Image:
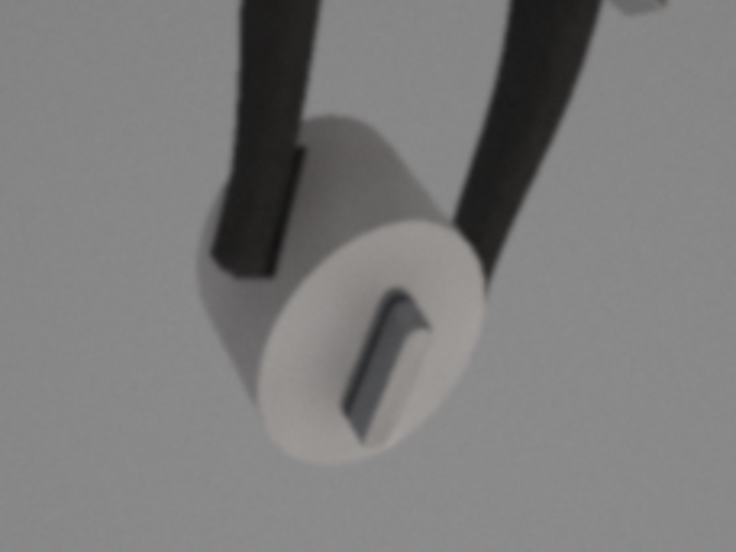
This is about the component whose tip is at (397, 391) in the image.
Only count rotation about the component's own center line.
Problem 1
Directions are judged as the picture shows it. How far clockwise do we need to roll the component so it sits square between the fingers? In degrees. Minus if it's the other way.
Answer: +19
